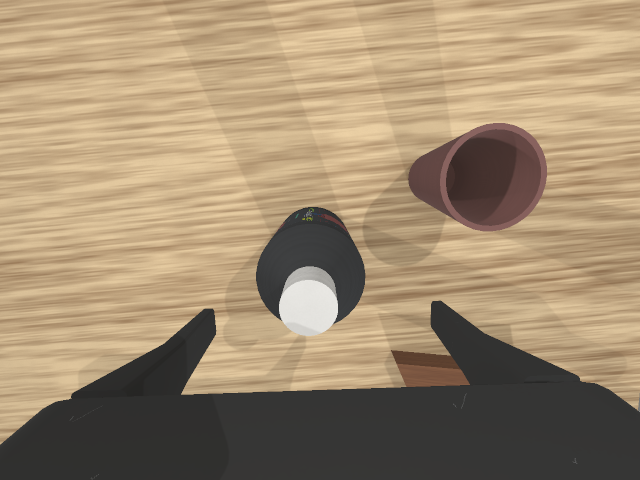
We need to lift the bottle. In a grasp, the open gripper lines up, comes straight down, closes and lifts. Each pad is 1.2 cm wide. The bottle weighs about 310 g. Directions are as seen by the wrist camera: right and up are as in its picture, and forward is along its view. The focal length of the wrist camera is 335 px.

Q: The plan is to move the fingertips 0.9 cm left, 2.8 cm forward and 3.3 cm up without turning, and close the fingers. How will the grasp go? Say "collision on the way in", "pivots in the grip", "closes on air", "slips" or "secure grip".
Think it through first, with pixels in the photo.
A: Open fingertips: (215, 243) and (395, 237)
Their height above the table: 14.1 cm
Way in: clear.
Between the pads: nothing. They close 0.9 cm to the side of it.
Answer: closes on air

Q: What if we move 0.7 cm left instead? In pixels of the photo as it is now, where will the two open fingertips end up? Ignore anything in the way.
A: (198, 321) and (413, 313)

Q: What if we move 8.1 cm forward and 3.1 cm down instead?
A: (253, 338) and (390, 333)
